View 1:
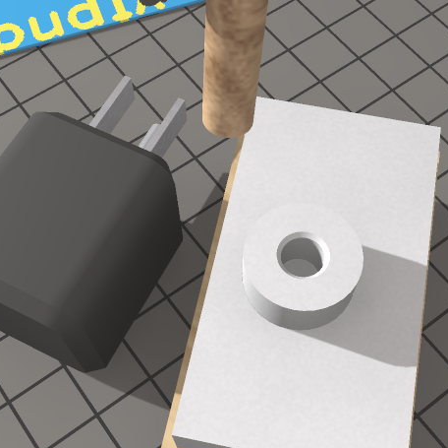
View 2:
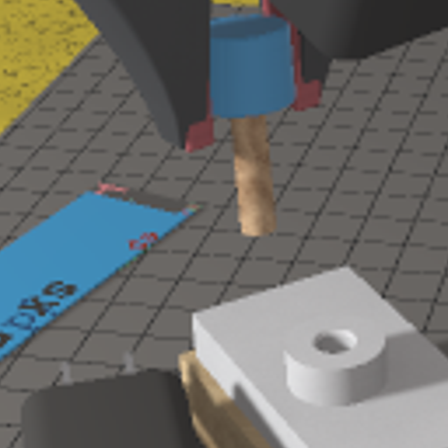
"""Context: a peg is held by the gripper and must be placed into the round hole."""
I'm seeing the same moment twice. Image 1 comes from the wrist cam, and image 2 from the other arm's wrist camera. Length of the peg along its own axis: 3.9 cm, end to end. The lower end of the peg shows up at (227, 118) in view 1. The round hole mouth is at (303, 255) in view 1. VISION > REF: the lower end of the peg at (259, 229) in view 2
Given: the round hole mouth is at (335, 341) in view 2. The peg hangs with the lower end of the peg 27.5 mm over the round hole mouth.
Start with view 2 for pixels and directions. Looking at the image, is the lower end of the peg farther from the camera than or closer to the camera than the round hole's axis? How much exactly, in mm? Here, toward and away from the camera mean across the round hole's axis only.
closer, 3 mm
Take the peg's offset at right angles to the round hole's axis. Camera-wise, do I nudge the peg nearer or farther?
farther
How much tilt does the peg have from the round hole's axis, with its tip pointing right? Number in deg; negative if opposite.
1
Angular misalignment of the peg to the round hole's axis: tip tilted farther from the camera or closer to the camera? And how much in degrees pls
closer, 8 degrees
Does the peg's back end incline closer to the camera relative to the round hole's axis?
no
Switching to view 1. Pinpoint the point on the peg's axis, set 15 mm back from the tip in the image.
(236, 13)
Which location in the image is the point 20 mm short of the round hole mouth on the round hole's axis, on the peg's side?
(317, 186)
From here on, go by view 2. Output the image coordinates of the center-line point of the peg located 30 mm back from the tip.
(243, 73)
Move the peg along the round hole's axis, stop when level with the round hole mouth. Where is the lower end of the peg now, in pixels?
(269, 354)
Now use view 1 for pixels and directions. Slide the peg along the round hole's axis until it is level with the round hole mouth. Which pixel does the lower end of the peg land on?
(229, 226)
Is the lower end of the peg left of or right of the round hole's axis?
left
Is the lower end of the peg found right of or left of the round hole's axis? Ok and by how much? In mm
left, 12 mm
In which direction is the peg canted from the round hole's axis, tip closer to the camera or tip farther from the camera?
closer
